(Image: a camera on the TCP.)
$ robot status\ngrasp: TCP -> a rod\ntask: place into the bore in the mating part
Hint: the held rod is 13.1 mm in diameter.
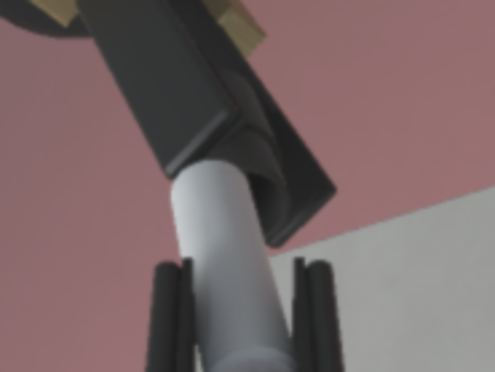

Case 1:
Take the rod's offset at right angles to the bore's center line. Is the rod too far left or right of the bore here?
left

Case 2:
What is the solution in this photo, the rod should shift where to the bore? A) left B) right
B

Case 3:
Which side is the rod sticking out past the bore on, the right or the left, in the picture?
left

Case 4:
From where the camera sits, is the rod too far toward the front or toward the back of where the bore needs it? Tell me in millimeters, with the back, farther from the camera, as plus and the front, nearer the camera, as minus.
-10.5 mm

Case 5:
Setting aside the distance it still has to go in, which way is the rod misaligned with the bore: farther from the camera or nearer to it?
Nearer

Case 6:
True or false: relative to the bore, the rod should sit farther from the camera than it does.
True

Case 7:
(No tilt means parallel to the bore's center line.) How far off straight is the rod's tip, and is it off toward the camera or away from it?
7.8°, toward the camera

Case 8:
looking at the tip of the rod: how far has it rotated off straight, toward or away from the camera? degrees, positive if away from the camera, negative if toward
-7.8°

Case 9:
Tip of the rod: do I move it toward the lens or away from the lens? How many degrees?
Away from the lens, 7.8°
